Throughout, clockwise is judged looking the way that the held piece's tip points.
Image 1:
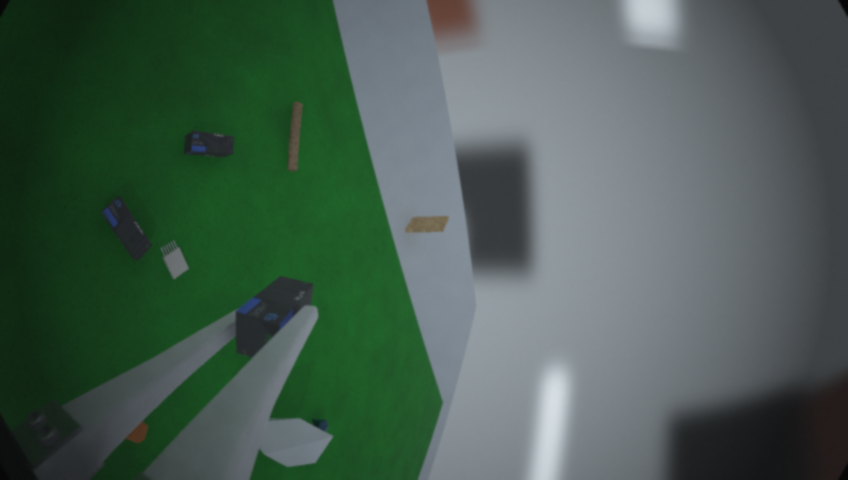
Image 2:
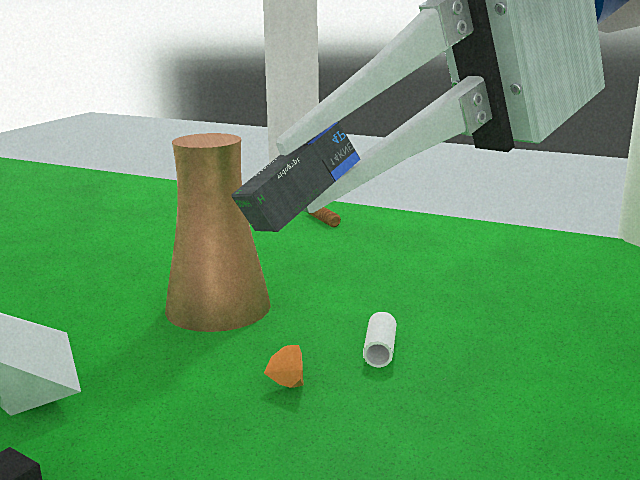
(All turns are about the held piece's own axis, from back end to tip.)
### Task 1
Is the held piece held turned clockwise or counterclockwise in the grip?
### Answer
clockwise
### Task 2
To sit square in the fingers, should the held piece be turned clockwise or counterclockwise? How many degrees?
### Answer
13 degrees counterclockwise
